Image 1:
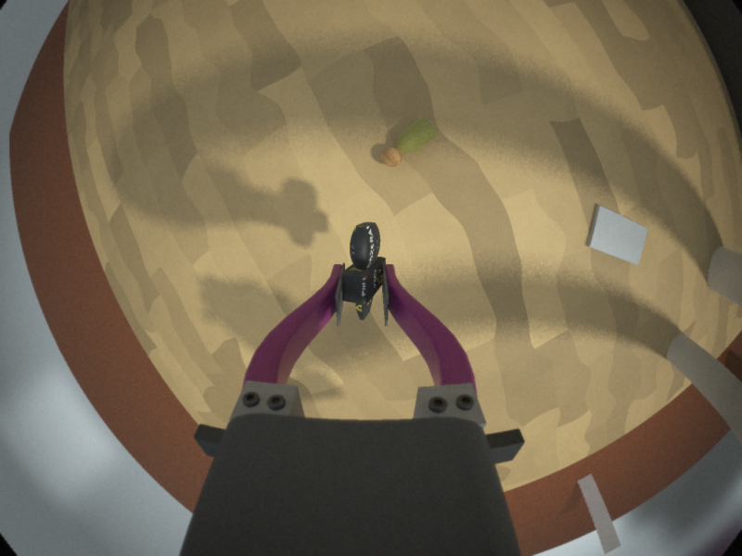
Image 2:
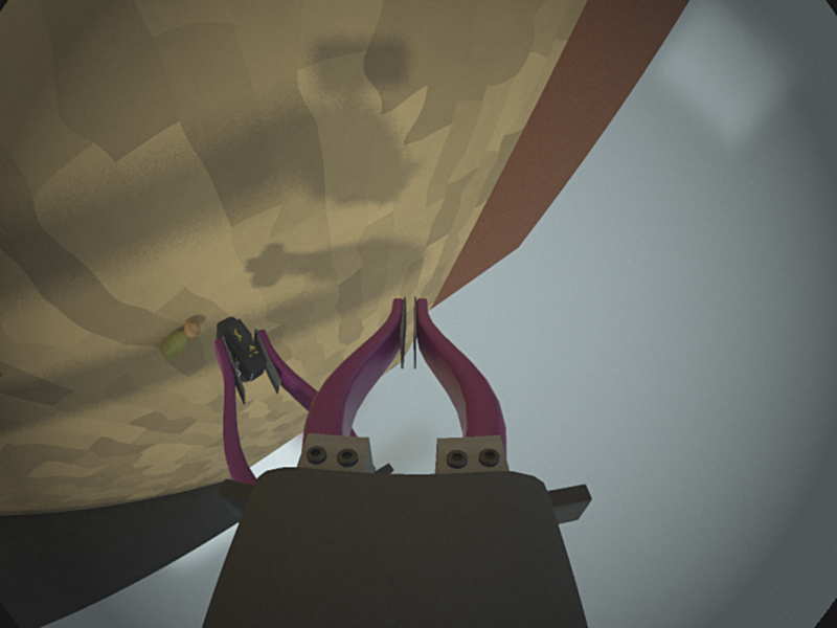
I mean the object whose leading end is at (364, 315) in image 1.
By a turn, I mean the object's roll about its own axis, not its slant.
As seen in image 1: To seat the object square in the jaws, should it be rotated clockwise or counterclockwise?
counterclockwise
